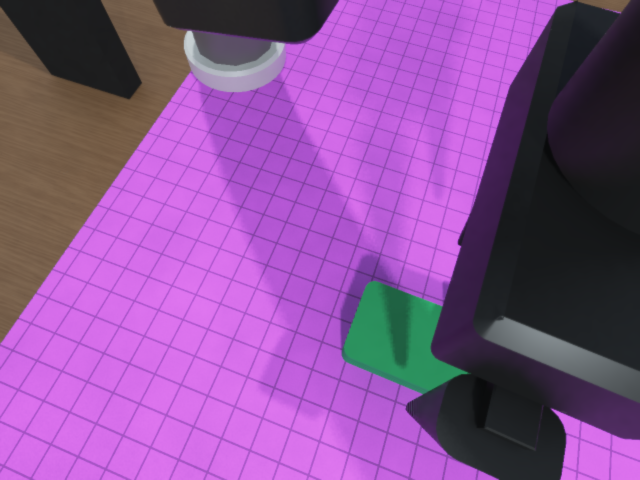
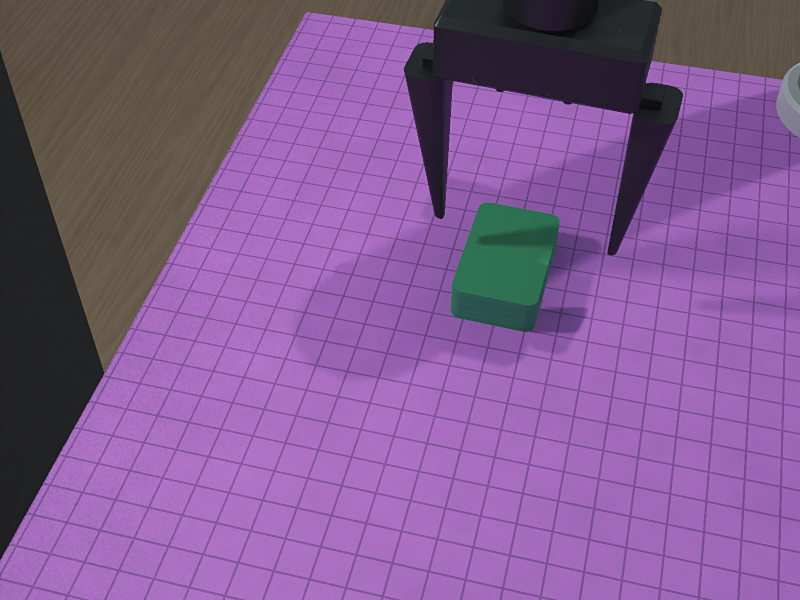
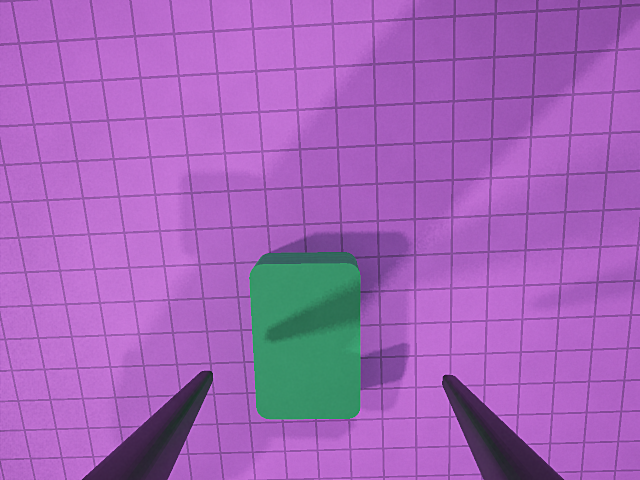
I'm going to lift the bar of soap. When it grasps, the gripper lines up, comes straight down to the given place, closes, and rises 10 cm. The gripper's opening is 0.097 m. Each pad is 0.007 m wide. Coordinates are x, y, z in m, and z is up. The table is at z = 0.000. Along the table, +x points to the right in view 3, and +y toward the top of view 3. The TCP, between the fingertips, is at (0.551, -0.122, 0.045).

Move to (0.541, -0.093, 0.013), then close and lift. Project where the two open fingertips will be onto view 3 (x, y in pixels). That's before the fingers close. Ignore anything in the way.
(210, 288) and (408, 291)

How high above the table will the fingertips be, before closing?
0.013 m

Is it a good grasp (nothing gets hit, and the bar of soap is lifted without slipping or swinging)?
Yes.
